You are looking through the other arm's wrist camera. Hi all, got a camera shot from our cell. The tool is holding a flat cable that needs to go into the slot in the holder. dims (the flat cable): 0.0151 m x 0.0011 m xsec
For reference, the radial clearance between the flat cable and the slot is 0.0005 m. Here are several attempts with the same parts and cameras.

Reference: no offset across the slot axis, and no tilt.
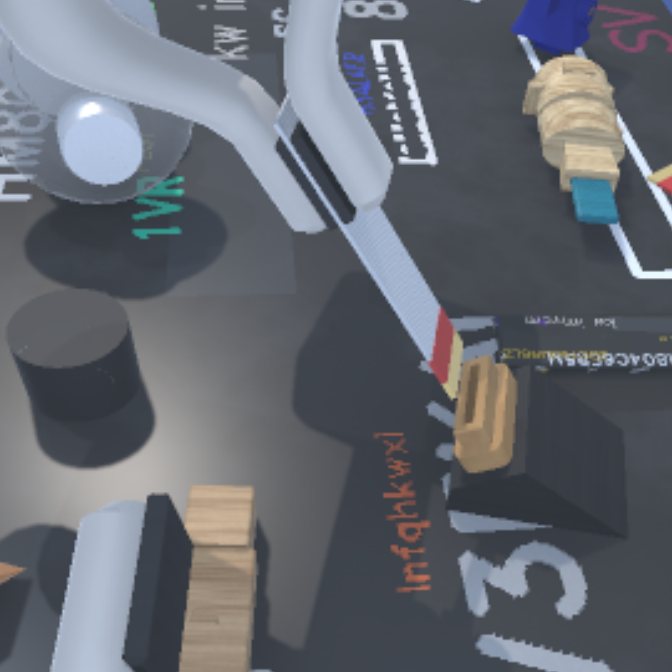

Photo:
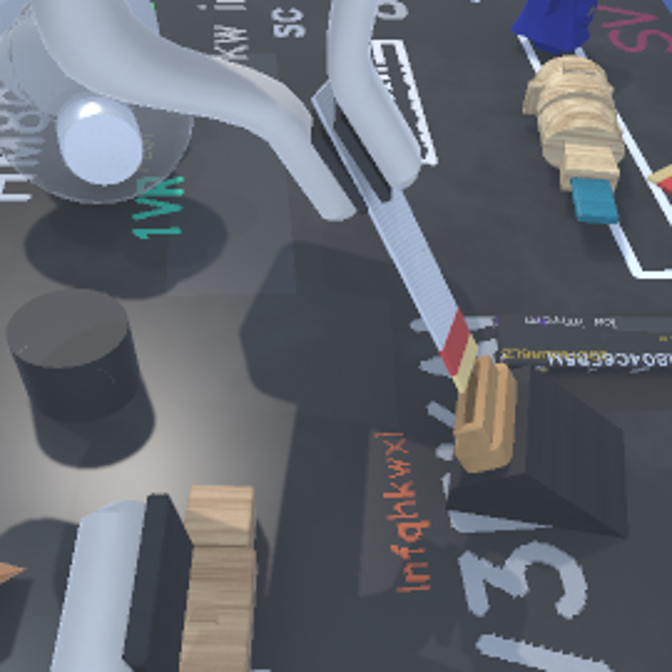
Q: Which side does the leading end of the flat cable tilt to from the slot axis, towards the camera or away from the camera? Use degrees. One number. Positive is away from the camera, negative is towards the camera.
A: -8.9

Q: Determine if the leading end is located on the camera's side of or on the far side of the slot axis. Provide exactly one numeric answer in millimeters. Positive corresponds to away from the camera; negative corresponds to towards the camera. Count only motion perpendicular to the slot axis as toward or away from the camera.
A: 4.0

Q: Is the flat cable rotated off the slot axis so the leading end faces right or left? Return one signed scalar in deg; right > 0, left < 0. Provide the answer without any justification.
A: -4.6

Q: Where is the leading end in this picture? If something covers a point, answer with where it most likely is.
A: (469, 370)

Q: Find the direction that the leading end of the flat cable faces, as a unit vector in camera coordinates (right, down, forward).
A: [0.44, 0.73, 0.52]

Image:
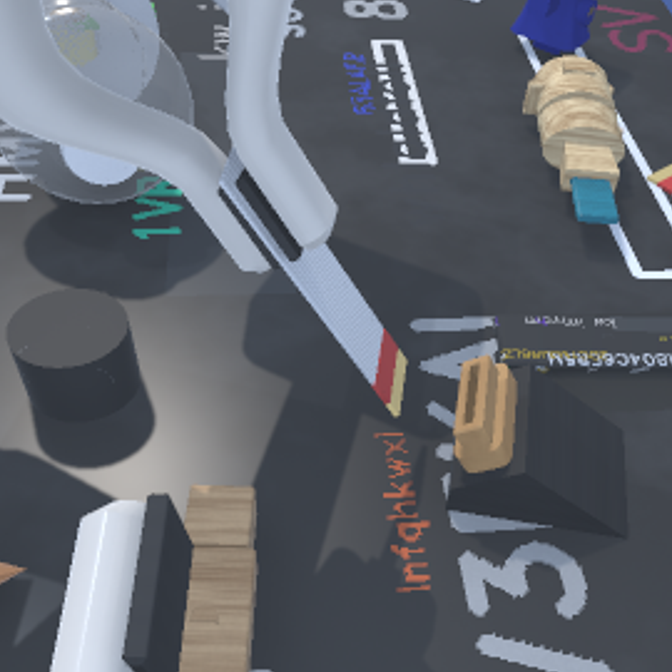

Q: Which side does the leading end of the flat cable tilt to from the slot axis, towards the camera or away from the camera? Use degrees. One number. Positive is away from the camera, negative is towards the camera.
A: 4.4

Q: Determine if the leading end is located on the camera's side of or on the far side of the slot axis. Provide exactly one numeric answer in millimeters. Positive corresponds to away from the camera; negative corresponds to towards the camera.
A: 10.2

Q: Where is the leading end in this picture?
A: (400, 387)

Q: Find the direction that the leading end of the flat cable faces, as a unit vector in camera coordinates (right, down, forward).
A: [0.46, 0.56, 0.69]

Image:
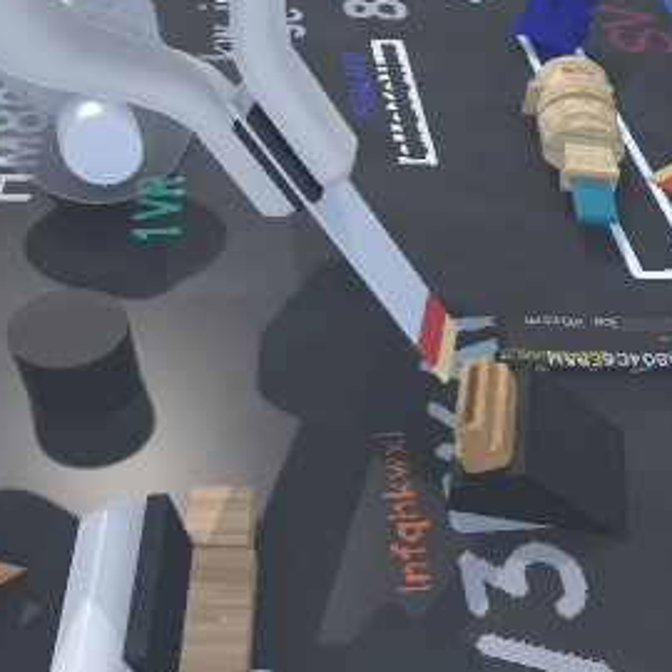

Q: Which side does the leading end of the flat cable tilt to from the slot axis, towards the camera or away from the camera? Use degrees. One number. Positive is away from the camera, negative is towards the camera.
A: -4.1

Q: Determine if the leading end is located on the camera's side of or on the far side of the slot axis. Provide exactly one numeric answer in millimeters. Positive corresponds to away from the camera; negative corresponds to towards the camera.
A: -1.6

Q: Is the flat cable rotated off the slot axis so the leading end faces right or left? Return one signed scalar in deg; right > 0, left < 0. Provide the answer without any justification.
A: 4.3

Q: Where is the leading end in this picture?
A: (450, 354)

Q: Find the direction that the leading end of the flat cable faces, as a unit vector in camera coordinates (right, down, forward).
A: [0.56, 0.60, 0.57]

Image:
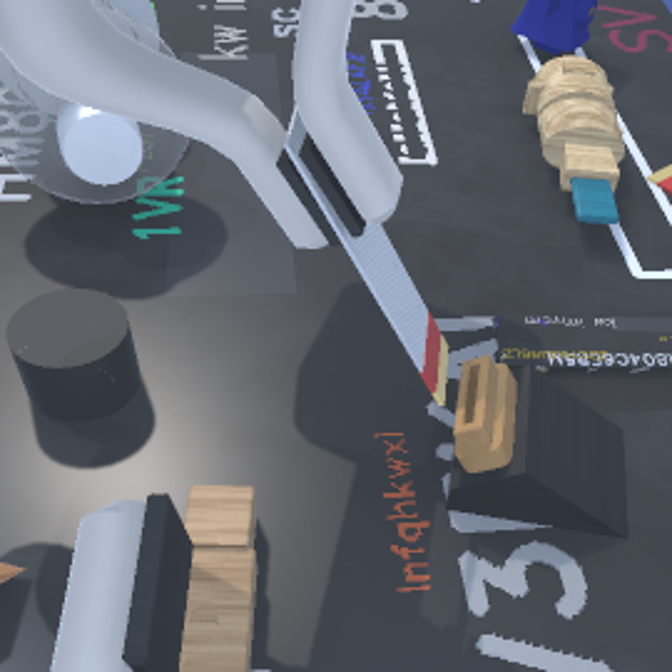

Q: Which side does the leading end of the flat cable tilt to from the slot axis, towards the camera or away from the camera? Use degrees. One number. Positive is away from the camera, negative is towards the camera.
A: 6.6

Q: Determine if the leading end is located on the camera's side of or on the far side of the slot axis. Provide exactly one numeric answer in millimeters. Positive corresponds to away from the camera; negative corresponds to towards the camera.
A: 1.6

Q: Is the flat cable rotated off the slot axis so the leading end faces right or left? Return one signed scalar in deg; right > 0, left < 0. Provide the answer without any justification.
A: -2.3

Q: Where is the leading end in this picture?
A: (444, 375)

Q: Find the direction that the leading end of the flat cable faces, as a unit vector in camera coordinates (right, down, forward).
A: [0.42, 0.55, 0.72]

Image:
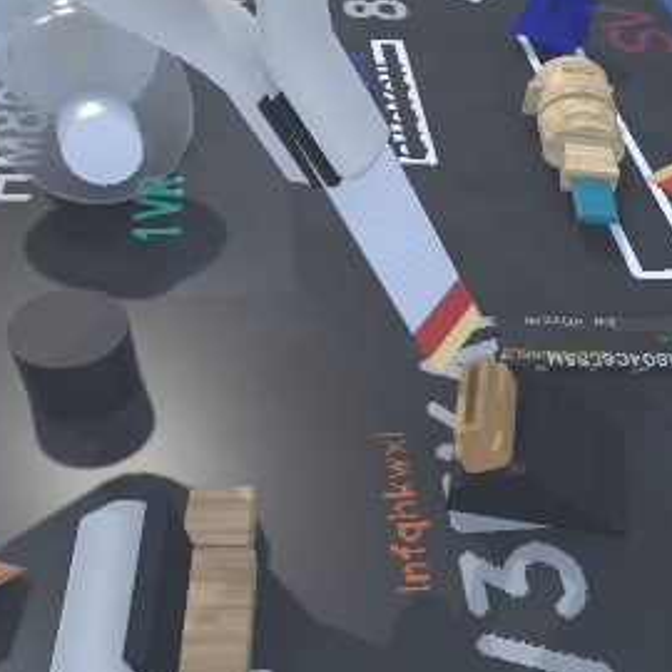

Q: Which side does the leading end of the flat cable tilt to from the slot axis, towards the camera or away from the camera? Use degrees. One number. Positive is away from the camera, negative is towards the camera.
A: -3.1

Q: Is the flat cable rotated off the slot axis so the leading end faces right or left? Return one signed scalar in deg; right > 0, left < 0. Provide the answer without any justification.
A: -1.6

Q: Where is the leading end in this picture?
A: (459, 345)

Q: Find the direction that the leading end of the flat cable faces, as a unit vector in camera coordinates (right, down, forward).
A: [0.47, 0.65, 0.60]

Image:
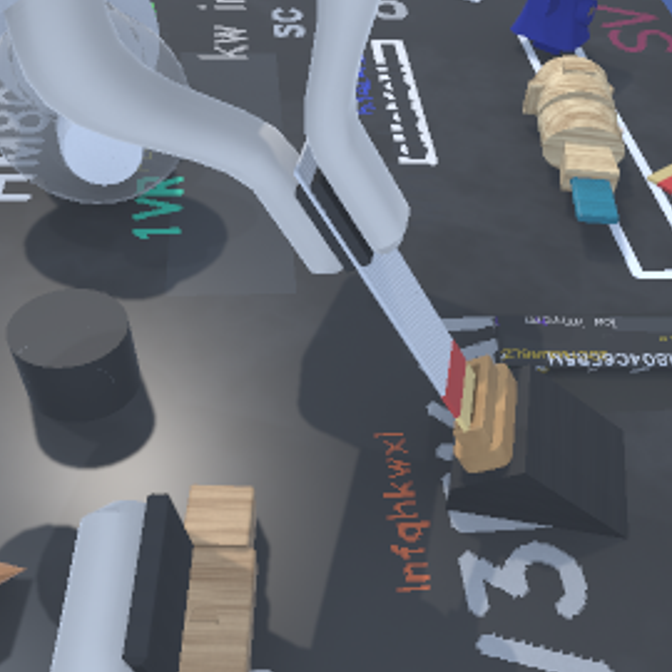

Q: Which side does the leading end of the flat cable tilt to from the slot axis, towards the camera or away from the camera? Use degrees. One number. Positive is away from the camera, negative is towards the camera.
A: 0.4

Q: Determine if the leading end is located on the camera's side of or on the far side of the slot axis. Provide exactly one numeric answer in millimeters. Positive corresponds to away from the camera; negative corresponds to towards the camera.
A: -2.7

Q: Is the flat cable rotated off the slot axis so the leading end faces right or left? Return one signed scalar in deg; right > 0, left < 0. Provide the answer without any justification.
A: 0.0

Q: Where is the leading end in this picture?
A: (469, 402)

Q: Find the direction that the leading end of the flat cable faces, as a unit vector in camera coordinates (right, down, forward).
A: [0.48, 0.60, 0.64]

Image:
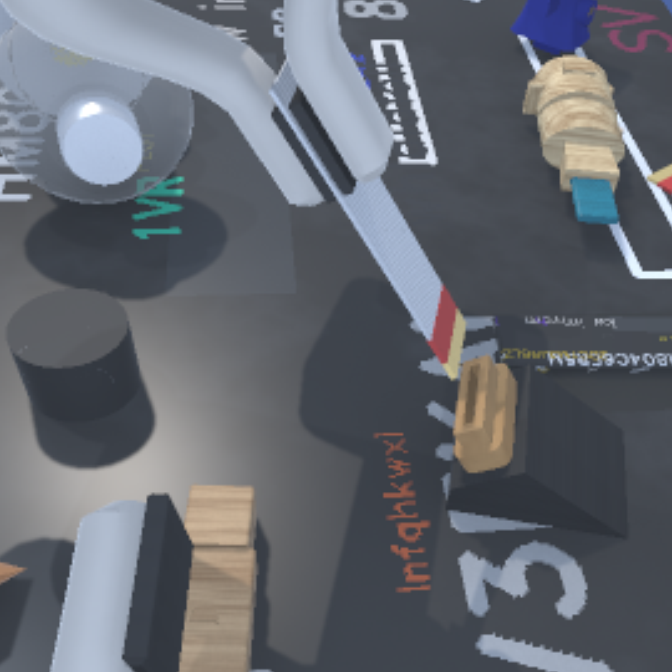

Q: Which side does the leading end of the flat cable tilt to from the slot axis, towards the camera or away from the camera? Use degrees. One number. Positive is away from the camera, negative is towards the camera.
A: 0.0

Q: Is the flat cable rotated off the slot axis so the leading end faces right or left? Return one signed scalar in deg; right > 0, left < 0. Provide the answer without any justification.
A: 0.0

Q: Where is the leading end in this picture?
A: (459, 350)

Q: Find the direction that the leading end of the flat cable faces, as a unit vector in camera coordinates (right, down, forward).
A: [0.48, 0.60, 0.63]
